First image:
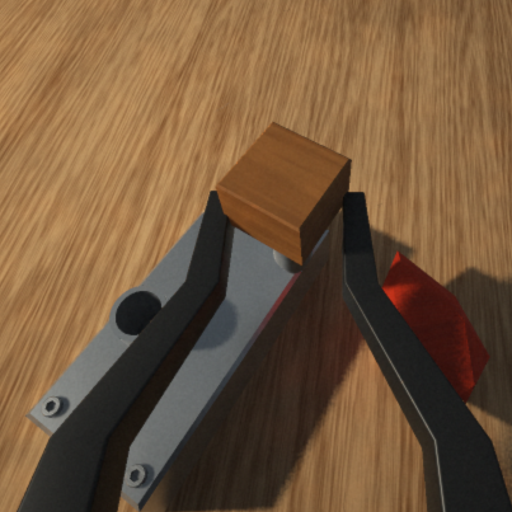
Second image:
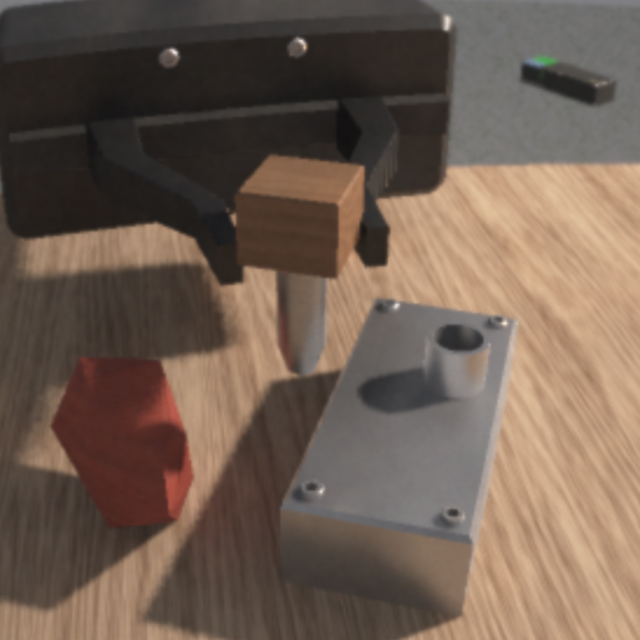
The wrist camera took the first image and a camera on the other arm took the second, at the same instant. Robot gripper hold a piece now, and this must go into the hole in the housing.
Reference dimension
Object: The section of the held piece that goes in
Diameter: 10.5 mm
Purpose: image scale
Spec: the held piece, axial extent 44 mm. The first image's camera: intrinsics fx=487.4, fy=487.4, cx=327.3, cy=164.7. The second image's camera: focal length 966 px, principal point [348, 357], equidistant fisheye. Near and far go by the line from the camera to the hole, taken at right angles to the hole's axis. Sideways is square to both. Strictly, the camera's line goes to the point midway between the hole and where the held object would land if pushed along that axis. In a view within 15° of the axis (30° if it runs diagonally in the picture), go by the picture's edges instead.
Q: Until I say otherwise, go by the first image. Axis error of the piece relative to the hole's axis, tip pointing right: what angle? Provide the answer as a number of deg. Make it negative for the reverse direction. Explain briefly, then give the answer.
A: Tip at [294, 262]
30 mm back along its center line: [288, 207]
If it were straight, that would be at [288, 207]
The difference has a component of 0.3 px right
At about 4.28 px/mm, that's 0.3 / 4.28 = 0.1 mm
Its back end leans asin(0.1 / 30) = 0° that way
Answer: 0
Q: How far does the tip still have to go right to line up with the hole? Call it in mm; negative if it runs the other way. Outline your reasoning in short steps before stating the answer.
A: Tip at [294, 262], hole at [138, 312]
Gap along the axis ≈ 7.0 mm
Pushed straight in, it lands at [295, 272]
Its miss has a component of 159.0 px right
Scale that way ≈ 3.68 px/mm
Offset = 159.0 / 3.68 = 43.2 mm
Answer: -43.2
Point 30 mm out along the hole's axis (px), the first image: [98, 267]
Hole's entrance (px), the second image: [458, 337]
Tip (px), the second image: [301, 365]
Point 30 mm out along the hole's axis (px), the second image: [470, 227]
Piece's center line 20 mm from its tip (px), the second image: [301, 286]
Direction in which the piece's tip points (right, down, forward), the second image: [-0.03, 0.83, 0.56]
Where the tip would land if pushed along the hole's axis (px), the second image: [301, 391]
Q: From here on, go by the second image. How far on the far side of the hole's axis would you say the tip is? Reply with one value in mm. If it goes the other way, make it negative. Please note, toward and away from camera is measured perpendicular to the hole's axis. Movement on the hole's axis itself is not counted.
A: -26.3
